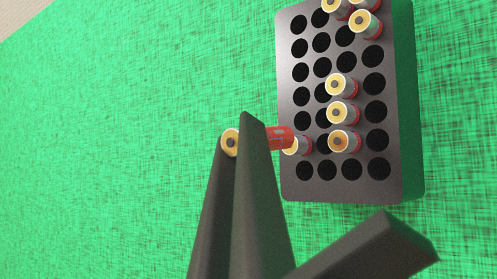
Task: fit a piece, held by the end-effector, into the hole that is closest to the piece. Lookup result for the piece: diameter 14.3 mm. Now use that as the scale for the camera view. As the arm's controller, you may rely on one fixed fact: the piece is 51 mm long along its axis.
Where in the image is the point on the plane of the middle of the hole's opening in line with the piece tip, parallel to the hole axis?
[322, 140]
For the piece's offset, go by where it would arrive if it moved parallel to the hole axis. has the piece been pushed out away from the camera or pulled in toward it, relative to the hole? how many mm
pushed out away from the camera, 2 mm
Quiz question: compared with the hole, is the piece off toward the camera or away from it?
Away from it
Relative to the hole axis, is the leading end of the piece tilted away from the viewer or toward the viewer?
Away
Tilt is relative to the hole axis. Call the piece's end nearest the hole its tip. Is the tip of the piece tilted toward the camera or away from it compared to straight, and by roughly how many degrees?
Away from the camera, 3.2°
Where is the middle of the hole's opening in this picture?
[325, 144]
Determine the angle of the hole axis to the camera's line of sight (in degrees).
28.3 degrees
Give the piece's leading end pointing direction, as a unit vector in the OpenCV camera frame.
[0.60, -0.06, 0.79]
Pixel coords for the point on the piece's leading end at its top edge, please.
[284, 125]
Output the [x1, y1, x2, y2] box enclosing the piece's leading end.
[274, 125, 294, 149]
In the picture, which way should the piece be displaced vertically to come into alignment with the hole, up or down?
Down
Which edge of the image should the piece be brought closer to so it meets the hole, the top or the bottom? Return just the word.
bottom
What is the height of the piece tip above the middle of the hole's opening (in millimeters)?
47 mm
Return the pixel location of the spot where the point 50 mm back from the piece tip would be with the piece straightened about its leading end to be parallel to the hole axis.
[227, 132]
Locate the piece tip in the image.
[284, 137]
